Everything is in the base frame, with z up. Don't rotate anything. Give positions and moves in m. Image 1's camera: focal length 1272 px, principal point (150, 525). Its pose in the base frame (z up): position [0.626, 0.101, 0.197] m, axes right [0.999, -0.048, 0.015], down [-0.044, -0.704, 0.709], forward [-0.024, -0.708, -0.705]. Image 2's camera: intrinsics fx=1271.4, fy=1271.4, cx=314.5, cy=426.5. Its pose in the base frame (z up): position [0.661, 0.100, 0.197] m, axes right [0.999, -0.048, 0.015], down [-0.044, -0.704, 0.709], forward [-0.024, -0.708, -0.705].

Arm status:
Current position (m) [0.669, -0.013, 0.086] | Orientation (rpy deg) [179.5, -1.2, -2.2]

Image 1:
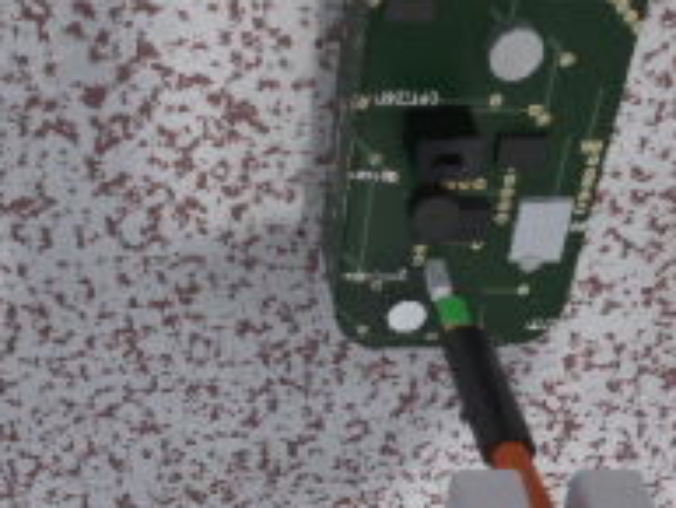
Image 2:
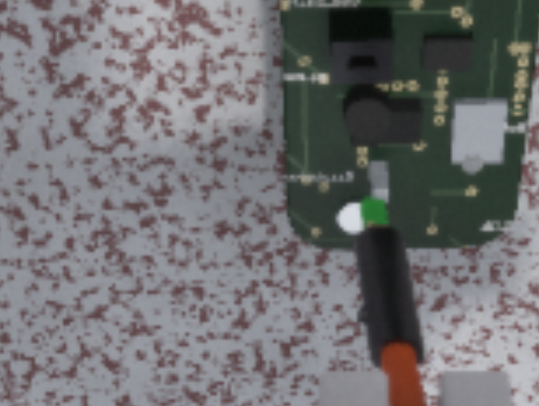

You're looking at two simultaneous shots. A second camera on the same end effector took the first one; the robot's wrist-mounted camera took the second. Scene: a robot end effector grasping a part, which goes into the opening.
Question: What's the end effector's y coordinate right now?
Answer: -0.013 m

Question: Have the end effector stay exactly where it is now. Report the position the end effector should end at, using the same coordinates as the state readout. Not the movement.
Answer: [0.669, -0.013, 0.086]
